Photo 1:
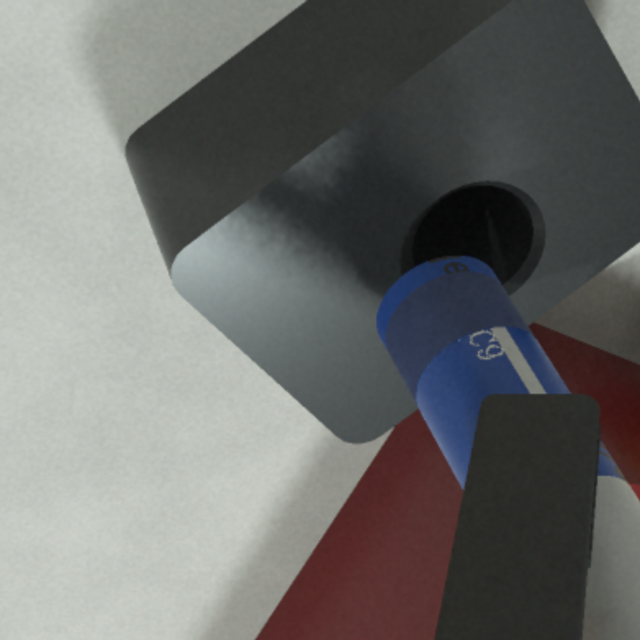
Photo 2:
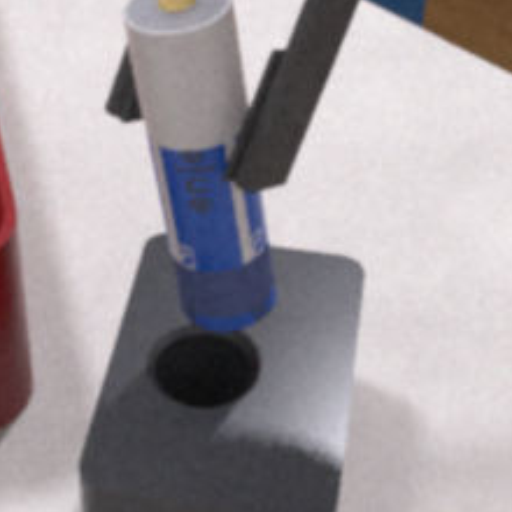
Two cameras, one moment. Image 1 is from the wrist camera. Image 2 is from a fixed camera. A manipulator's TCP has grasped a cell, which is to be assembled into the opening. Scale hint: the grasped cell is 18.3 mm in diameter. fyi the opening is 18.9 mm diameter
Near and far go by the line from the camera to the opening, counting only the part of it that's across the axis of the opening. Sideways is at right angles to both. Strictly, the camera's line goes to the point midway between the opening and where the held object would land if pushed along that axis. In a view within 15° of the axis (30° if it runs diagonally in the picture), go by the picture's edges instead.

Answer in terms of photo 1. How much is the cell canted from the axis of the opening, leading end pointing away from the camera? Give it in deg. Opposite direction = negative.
-10
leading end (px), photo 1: (437, 305)
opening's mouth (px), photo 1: (477, 248)
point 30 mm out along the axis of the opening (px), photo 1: (558, 363)
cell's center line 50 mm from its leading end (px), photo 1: (598, 577)
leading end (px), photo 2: (229, 299)
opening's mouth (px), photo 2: (203, 364)
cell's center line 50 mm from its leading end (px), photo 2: (190, 80)
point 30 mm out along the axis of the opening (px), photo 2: (206, 250)
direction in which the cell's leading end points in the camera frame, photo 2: [0.17, 0.80, 0.58]
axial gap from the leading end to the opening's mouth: 9.2 mm
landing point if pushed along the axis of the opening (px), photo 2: (227, 332)
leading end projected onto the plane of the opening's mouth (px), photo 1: (416, 271)
